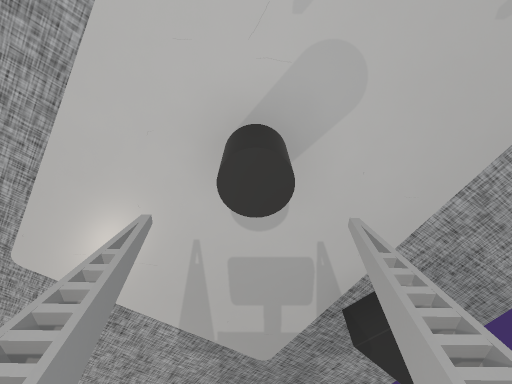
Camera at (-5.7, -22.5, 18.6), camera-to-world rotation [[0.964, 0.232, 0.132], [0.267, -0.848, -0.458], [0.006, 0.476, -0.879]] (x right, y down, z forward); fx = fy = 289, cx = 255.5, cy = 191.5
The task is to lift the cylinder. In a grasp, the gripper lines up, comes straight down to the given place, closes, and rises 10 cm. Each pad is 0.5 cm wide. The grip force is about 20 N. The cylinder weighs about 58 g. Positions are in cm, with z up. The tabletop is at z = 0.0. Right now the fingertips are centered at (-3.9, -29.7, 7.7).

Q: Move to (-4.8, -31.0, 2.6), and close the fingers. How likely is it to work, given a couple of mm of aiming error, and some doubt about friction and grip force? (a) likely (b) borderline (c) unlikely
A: b
